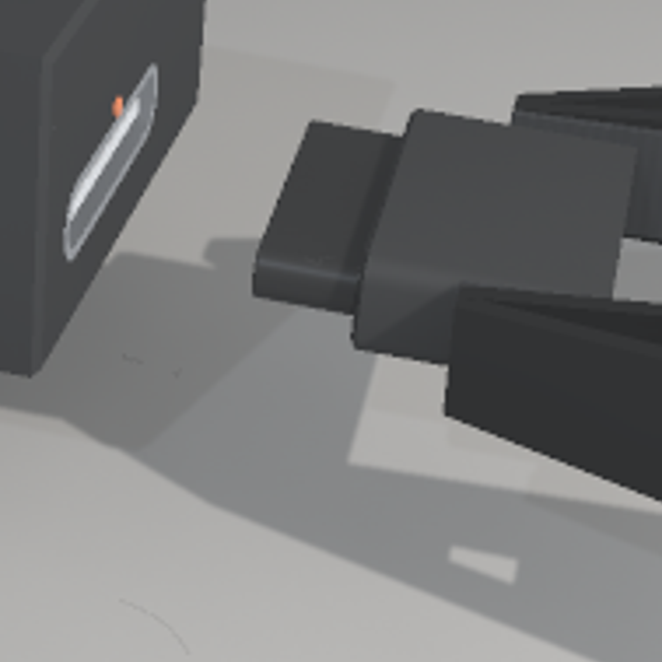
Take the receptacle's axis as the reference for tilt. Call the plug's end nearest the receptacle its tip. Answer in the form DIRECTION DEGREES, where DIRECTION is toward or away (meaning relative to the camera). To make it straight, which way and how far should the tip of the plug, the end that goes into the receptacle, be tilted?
away 1.9
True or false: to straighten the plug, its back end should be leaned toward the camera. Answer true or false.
true
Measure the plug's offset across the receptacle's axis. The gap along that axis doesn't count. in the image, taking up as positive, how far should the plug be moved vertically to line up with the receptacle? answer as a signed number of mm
+1 mm
